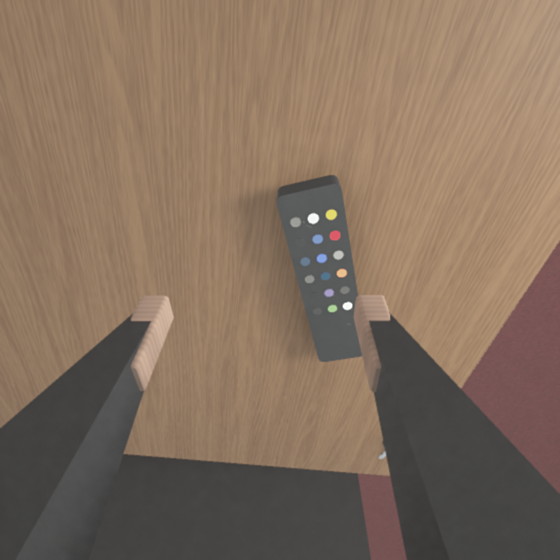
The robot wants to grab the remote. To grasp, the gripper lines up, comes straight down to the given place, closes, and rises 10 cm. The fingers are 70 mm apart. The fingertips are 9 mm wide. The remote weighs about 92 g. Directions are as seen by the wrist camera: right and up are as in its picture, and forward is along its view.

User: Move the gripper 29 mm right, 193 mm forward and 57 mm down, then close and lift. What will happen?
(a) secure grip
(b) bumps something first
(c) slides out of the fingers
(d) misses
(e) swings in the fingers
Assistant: b
